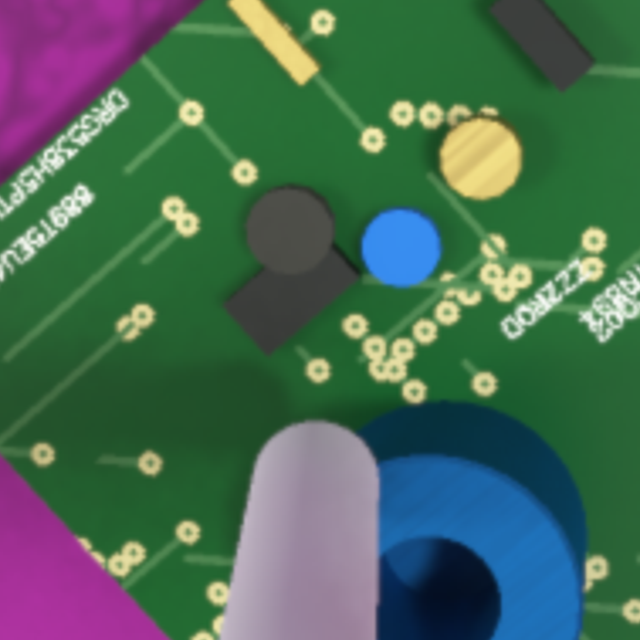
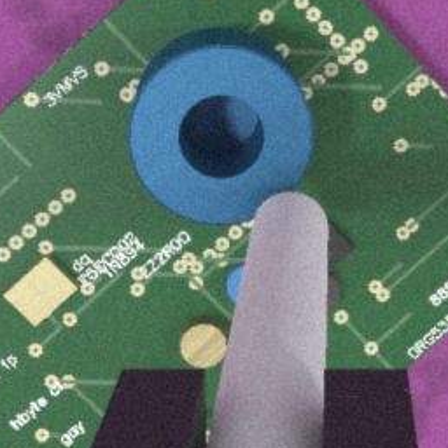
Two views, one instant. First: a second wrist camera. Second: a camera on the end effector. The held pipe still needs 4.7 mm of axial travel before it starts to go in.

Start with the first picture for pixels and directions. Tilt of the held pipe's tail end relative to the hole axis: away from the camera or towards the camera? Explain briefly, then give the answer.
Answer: If it were straight, the held pipe would be seen about 18° from end-on
It's seen about 17° from end-on
Its tail end leans 18 - 17 = 1° towards the camera, so its tip points away from the camera
So: towards

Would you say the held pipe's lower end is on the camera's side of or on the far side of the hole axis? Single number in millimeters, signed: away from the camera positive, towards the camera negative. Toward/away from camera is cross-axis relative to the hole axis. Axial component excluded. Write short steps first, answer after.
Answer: The first picture: tip at [315, 482], hole at [431, 603]
The second picture: tip at [290, 228], hole at [221, 136]
Let g be the gap along the axis, d the offset away from the first picture's camera, and s the offset to the right in the first picture
s ≈ -11.2 mm
In the first picture it looks -6.6 mm out along the axis: 0.35 g + 0.93 d + 0.09 s = -6.6
In the second picture it looks 12.1 mm out along the axis: 0.21 g - 0.91 d - 0.37 s = 12.1
Solving: g = 4.5 mm, d = -7.7 mm
So: -7.7

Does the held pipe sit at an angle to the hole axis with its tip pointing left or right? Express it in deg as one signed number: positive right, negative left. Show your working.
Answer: Tip at [315, 482]
30 mm back along its center line: [300, 621]
If it were straight, that would be at [251, 622]
The difference has a component of 46.1 px right
At about 16.3 px/mm, that's 46.1 / 16.3 = 2.8 mm
Its tail end leans asin(2.8 / 30) = 5° that way, so its tip points left
So: -5
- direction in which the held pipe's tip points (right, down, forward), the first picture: [0.00, -0.19, 0.98]
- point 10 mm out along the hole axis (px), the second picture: [223, 154]
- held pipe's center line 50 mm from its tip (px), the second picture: [272, 390]
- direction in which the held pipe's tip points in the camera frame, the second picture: [0.00, -0.19, 0.98]
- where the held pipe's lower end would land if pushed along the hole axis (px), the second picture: [287, 218]
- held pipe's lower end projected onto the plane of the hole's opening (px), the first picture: [324, 464]

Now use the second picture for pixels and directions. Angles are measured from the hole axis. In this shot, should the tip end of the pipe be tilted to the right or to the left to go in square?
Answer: It should be tilted to the left.

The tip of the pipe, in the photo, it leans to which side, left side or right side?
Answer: right
